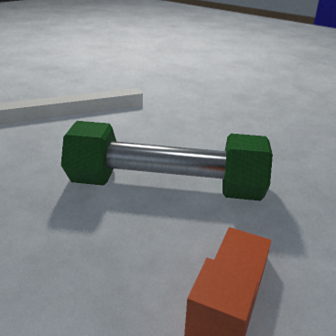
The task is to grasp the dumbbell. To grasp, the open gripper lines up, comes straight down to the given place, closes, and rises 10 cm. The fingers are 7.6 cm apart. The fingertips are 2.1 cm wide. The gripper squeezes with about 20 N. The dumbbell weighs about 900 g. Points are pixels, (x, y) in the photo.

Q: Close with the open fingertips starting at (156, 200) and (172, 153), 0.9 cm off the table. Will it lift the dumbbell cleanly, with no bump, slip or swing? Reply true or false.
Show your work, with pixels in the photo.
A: Way in: clear.
The fingers overlap it by 2.7 cm from their tips.
Width at the pads: 2.4 cm
Once gripped, the pads press on it head-on.
Weight: about 900 g
Center of mass: (166, 159), 0.1 cm horizontally from the middle of where it's gripped
The pads can hold that.
Answer: true
